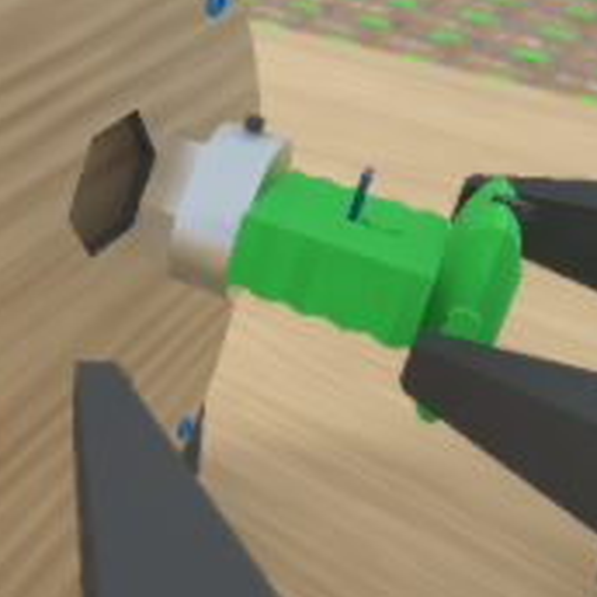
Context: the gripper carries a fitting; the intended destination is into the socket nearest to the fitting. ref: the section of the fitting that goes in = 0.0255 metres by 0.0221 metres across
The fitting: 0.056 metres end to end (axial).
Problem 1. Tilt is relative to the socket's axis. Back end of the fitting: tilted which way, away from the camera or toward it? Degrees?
Away from the camera, 12°
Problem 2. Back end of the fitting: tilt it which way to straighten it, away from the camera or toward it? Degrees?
Toward the camera, 12°
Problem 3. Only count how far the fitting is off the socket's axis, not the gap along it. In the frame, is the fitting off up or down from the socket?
up
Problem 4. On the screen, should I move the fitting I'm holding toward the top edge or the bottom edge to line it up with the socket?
bottom
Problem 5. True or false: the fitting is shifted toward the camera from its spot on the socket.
False
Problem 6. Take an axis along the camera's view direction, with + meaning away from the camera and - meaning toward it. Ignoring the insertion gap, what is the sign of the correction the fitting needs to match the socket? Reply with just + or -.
-
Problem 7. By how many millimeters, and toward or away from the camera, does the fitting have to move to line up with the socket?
4.0 mm toward the camera.
